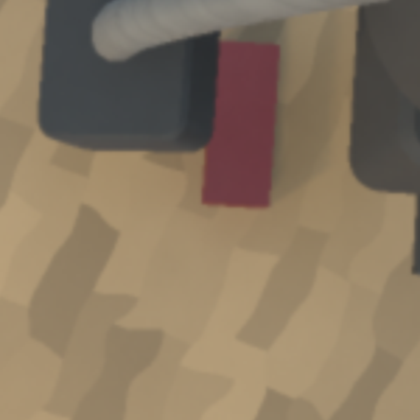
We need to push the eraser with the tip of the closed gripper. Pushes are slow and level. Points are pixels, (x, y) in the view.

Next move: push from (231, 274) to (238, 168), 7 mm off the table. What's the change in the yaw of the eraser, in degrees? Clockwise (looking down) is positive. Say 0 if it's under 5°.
0
